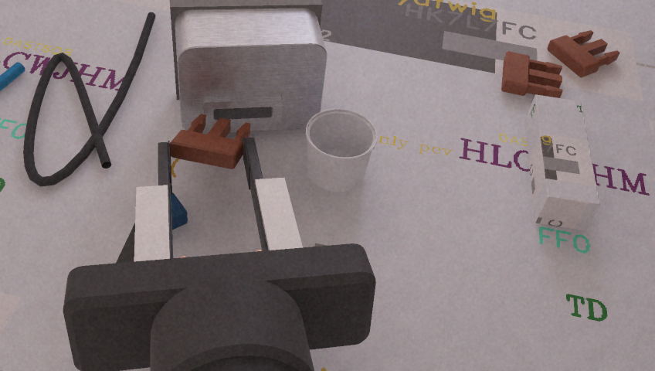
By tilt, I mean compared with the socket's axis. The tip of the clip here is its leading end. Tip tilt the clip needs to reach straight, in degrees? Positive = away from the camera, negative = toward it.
-19°

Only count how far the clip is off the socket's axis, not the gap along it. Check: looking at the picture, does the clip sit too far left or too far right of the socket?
Too far left

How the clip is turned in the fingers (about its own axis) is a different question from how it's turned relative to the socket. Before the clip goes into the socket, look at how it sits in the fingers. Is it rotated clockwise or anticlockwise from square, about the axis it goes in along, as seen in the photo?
It's rotated clockwise from square.

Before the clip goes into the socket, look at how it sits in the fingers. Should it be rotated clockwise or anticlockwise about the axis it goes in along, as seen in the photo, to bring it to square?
It should be rotated anticlockwise.

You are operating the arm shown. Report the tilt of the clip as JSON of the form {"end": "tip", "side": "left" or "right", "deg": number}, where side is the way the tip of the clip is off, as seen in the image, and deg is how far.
{"end": "tip", "side": "right", "deg": 21}
